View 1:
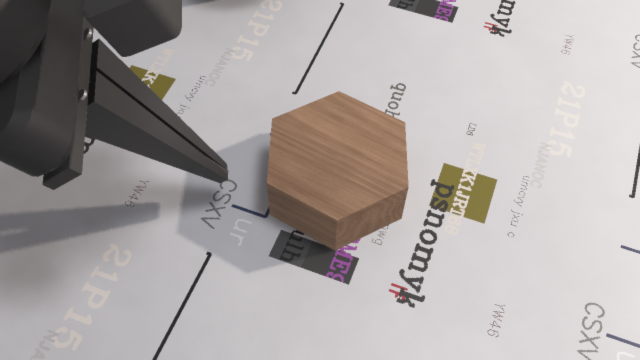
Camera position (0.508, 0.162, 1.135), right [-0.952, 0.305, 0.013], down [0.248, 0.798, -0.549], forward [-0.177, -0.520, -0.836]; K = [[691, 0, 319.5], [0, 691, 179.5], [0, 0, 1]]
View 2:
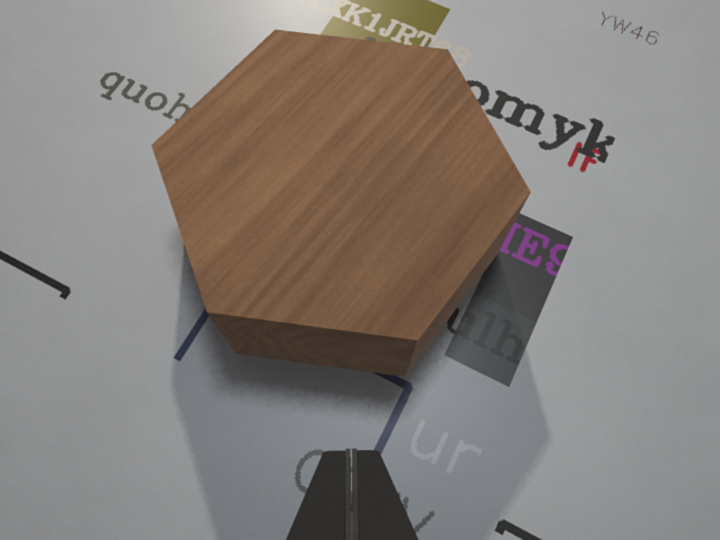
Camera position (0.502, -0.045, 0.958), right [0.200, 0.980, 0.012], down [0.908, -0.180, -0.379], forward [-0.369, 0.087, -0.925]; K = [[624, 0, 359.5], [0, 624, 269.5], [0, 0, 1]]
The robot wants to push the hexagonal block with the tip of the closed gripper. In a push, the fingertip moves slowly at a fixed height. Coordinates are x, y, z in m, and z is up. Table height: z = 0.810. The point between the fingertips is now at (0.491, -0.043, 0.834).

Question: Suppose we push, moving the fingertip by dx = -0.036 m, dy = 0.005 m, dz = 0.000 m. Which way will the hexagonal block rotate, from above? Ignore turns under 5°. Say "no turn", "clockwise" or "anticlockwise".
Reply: no turn

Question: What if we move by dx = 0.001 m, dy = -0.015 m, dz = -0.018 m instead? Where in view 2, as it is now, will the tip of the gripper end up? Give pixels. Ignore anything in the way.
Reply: (283, 485)
